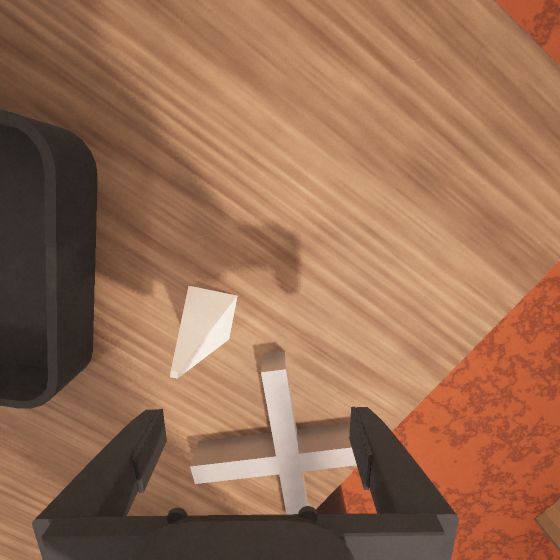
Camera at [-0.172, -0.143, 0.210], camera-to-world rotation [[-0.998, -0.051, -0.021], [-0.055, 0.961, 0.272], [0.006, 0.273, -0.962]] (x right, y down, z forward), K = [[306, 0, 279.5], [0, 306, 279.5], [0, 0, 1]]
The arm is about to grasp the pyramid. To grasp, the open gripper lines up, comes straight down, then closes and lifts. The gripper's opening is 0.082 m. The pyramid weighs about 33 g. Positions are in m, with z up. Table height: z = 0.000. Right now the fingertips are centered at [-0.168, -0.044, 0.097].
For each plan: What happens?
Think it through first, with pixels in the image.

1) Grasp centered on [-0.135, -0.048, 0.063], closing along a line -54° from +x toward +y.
Open fingertips: [153, 311] and [244, 422]
Their height above the table: 0.063 m
Way in: clear.
The fingers overlap it by 0.017 m from their tips.
Width at the pads: 0.014 m
Once gripped, the pads press on it about 15° from head-on.
Weight: about 33 g
Center of mass: [202, 325], 0.000 m horizontally from the middle of where it's gripped
The pads can hold that.
Answer: It's held firmly, and lifts cleanly.
